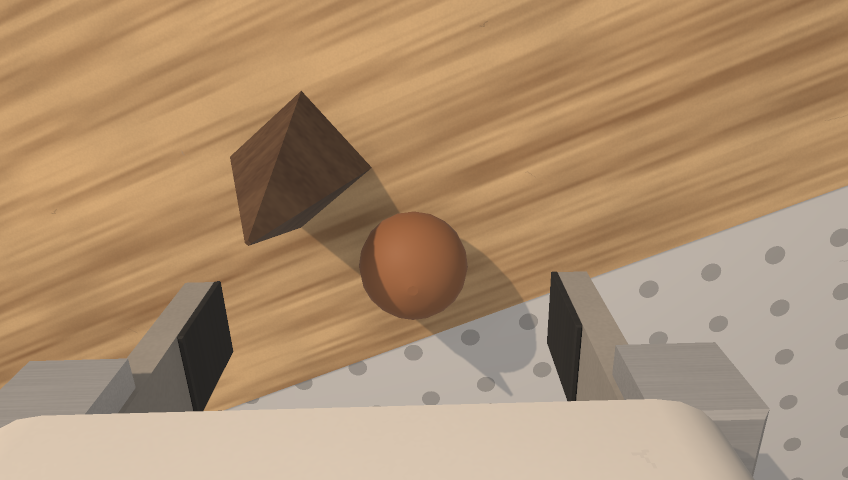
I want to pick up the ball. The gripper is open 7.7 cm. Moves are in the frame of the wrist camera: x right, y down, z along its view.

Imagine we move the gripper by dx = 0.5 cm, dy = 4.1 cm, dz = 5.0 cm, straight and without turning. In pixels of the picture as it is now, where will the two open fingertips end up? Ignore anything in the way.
(293, 423) and (532, 417)

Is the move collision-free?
Yes.
